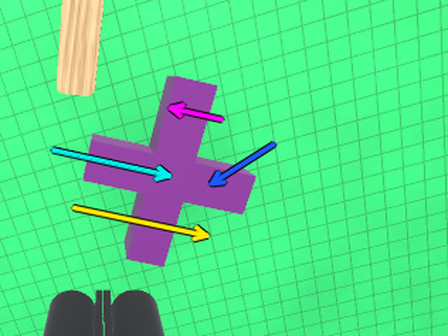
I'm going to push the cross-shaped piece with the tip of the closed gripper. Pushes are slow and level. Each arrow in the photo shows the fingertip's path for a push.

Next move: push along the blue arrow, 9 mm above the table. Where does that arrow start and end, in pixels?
From (273, 144) to (211, 183)

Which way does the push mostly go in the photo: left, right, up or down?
left

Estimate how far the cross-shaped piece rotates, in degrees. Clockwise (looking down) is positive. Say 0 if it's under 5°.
25
